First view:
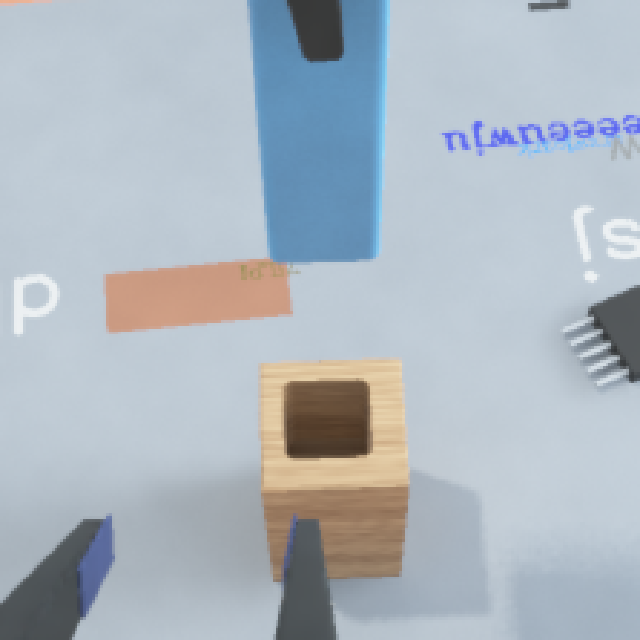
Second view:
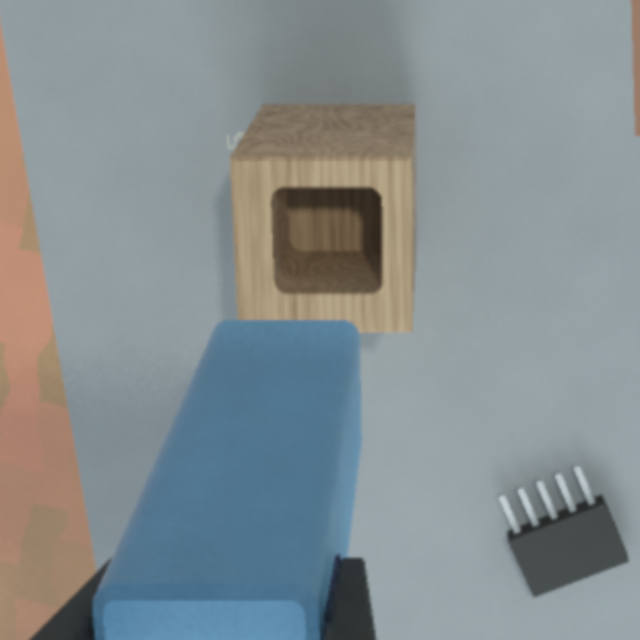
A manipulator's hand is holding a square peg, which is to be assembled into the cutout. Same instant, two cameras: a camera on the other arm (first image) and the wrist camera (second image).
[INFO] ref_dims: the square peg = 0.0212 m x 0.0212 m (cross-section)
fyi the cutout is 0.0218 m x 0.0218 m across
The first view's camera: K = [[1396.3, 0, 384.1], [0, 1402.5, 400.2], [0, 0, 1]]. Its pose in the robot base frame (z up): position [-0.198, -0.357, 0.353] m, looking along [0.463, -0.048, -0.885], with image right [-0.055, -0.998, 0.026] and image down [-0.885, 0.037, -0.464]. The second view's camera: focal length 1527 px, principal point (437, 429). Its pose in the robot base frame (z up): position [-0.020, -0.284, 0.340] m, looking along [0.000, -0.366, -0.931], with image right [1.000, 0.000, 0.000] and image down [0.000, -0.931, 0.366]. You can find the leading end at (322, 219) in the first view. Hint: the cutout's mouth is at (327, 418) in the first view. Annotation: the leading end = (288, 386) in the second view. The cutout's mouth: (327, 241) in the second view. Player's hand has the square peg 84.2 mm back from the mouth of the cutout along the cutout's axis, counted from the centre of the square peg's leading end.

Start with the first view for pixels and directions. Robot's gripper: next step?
It's lined up and straight, so push it straight in.
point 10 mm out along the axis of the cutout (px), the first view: (326, 399)
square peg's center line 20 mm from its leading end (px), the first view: (321, 155)
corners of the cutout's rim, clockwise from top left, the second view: (270, 186), (382, 186), (383, 294), (274, 294)
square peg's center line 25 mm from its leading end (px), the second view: (271, 451)
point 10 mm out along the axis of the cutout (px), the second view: (324, 254)
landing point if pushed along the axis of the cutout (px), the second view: (327, 241)
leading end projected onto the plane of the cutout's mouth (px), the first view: (327, 418)
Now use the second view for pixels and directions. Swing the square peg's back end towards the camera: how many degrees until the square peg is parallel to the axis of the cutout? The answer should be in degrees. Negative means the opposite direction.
0.1
